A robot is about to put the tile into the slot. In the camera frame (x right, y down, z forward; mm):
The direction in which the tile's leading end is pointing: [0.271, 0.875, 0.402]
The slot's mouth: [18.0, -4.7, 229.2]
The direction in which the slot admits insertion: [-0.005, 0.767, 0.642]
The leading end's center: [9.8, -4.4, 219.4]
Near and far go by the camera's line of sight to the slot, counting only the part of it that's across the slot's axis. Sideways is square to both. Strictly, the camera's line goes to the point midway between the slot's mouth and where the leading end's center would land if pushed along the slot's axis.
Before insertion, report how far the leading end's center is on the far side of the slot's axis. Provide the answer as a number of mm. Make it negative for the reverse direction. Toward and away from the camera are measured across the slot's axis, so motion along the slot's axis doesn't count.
-8.3

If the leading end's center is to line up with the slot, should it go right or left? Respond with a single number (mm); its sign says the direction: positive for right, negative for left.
7.5

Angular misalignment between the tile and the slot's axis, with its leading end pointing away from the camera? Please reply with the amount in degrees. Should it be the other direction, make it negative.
-14

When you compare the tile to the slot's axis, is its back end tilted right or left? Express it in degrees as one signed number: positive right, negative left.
-17
